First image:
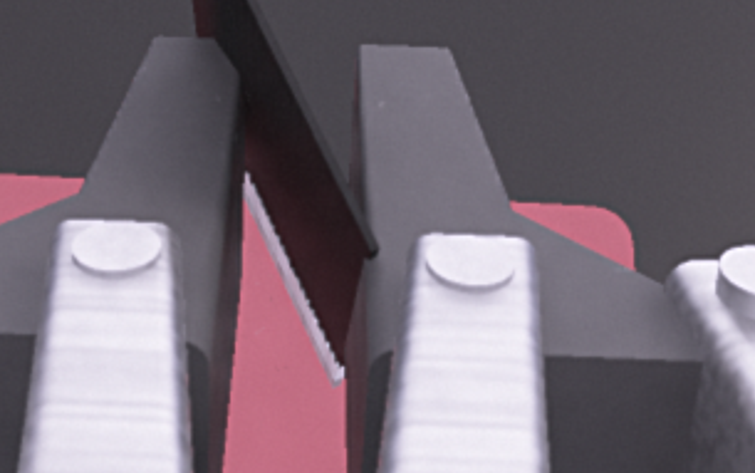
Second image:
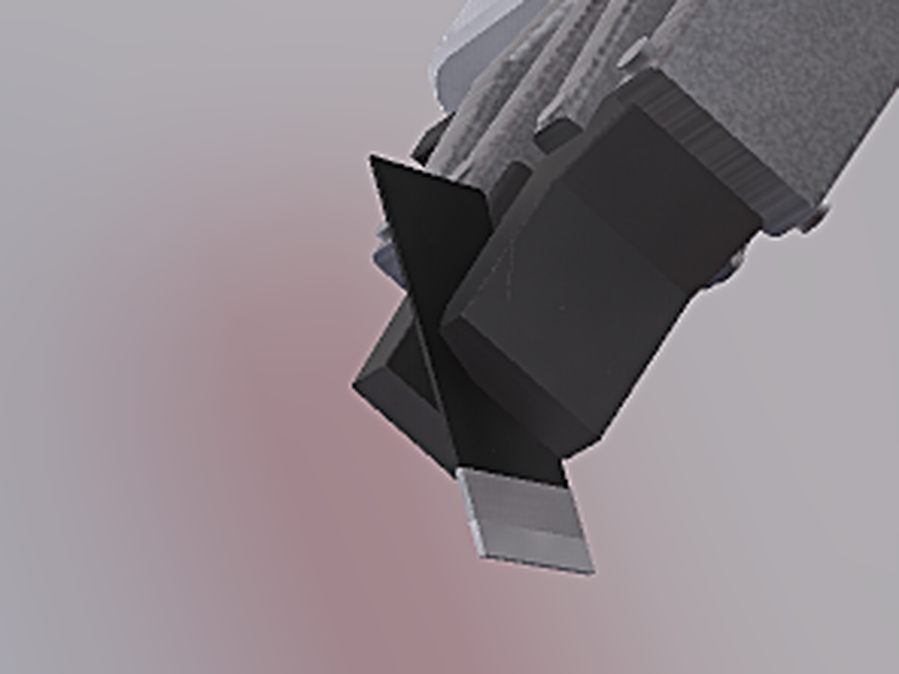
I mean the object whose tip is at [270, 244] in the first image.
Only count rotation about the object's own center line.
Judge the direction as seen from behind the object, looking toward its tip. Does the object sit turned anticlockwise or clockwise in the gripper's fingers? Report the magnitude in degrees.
27° anticlockwise

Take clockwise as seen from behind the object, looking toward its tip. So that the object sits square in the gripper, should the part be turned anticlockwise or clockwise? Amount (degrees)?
27° clockwise
